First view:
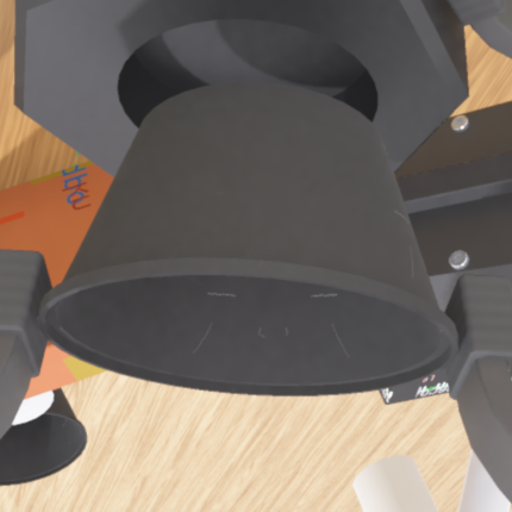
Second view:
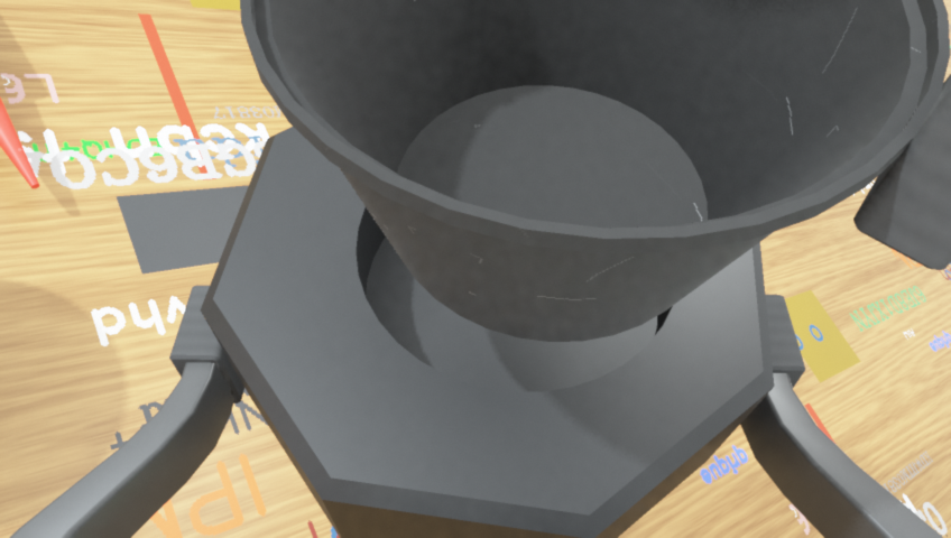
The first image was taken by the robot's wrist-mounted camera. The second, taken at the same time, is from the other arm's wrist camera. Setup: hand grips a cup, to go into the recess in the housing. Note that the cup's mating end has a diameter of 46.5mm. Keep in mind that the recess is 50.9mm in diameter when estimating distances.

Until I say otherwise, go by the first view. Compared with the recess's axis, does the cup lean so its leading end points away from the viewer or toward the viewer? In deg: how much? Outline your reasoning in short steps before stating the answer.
If it were straight, the cup would be seen about 60° from end-on
It's seen about 60° from end-on
Its back end leans 60 - 60 = 0°
=> 0°
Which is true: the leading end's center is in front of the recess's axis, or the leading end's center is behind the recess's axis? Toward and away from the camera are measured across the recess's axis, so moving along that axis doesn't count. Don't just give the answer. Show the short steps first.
The first view: leading end at (260, 155), recess at (247, 104)
The second view: leading end at (548, 198), recess at (518, 242)
Let g be the gap along the axis, d the offset away from the first view's camera, and s the offset to the right in the first view
s ≈ 3.1 mm
In the first view it looks 9.1 mm out along the axis: 0.83 g + 0.55 d - 0.01 s = 9.1
In the second view it looks 6.8 mm out along the axis: 0.58 g - 0.7 d - 0.41 s = 6.8
Solving: g = 12.0 mm, d = -1.6 mm
=> In front
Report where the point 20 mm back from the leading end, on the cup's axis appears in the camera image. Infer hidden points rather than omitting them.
(253, 252)
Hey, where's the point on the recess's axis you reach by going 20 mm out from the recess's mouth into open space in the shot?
(241, 195)
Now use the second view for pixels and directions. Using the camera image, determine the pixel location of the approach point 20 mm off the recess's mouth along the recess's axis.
(529, 156)
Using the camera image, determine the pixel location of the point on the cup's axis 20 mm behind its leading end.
(566, 93)
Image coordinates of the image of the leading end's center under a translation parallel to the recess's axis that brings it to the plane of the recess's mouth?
(540, 246)
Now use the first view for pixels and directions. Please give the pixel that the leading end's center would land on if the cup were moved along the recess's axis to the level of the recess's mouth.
(263, 101)
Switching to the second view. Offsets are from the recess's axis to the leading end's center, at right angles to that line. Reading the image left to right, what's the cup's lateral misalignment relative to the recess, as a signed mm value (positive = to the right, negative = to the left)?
+3.5 mm
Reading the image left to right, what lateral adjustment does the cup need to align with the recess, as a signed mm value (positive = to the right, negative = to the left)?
-3.5 mm
